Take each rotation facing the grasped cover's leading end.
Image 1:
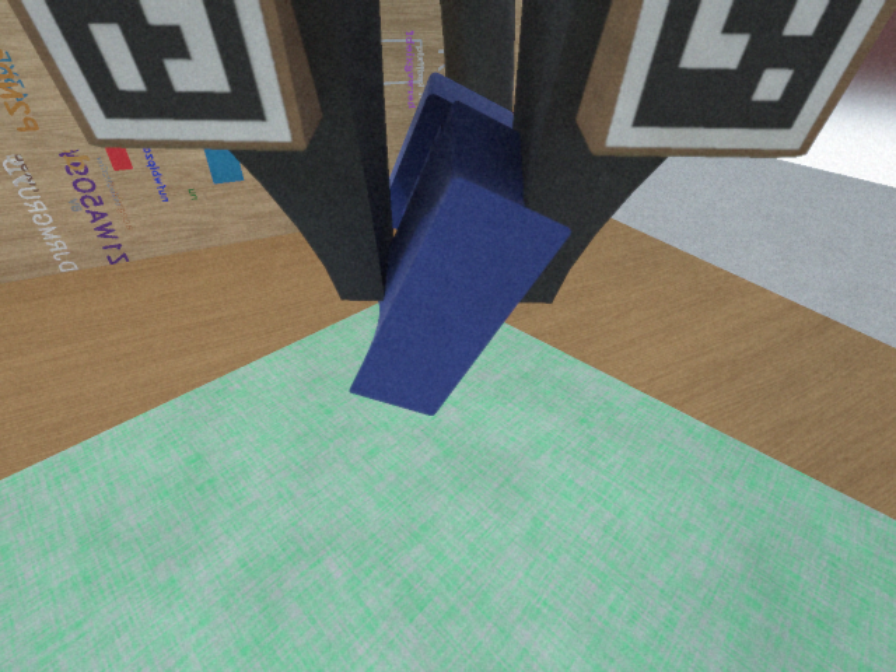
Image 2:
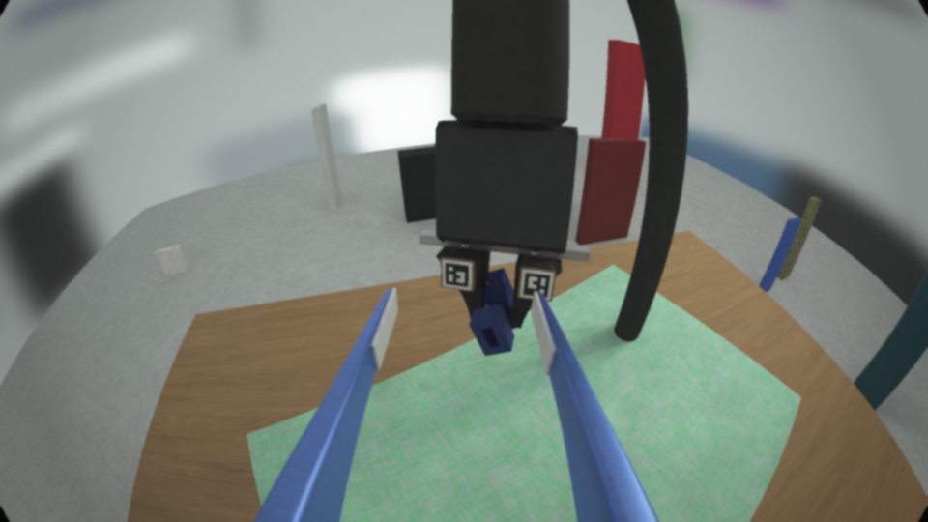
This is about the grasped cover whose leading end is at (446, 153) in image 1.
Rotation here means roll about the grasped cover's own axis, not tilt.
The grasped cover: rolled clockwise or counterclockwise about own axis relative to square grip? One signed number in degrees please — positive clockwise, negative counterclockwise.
-25
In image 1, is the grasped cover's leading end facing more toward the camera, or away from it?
Away
